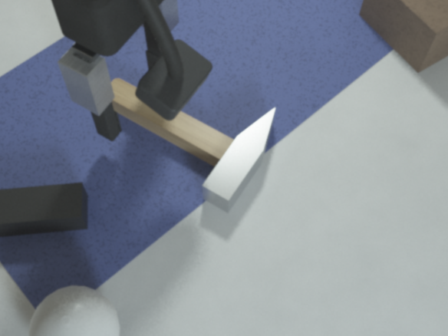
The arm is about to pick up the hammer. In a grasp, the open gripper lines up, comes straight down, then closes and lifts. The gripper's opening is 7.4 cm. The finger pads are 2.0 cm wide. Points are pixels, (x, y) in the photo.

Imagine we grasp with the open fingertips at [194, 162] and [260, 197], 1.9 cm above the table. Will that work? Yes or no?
Yes
